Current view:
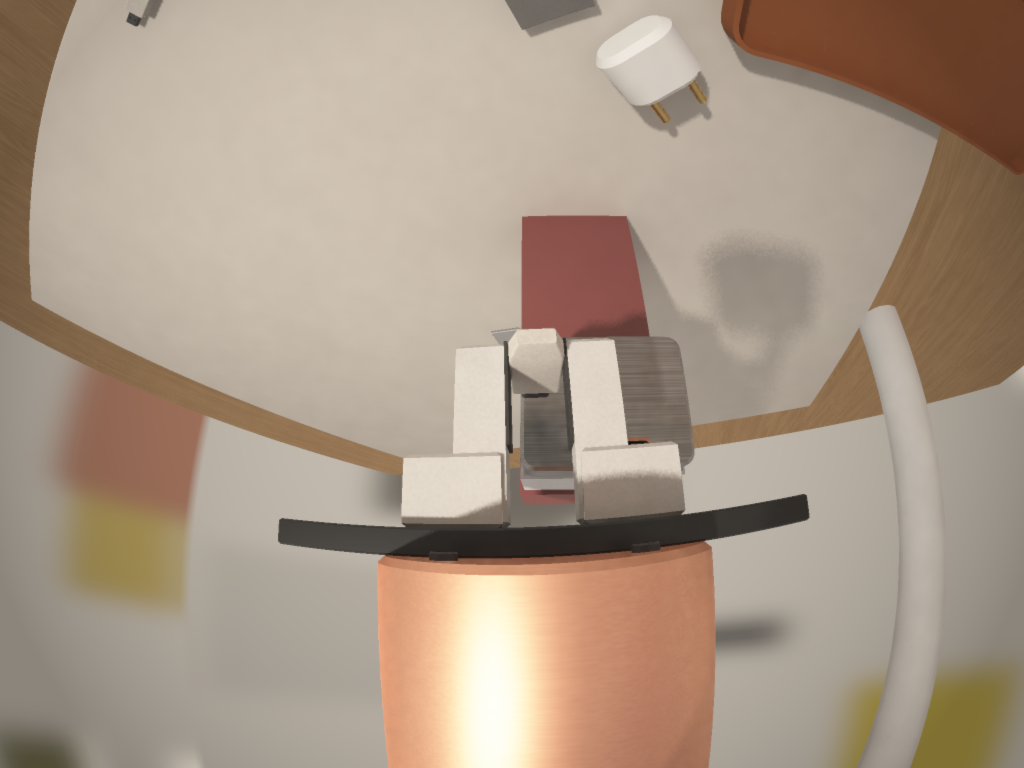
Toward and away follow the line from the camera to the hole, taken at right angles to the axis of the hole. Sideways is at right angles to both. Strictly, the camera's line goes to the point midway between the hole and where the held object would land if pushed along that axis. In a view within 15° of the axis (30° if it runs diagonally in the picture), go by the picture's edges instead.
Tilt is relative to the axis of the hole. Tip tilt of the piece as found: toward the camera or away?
As found, the tip is tilted 2° toward the camera.
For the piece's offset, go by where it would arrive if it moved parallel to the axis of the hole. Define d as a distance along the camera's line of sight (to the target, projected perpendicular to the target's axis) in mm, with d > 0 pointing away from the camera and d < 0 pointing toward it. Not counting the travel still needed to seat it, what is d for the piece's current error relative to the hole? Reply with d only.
2.5
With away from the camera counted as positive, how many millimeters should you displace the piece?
-2.5 mm
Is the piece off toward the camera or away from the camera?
away from the camera
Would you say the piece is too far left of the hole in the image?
Yes
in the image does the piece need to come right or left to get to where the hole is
right
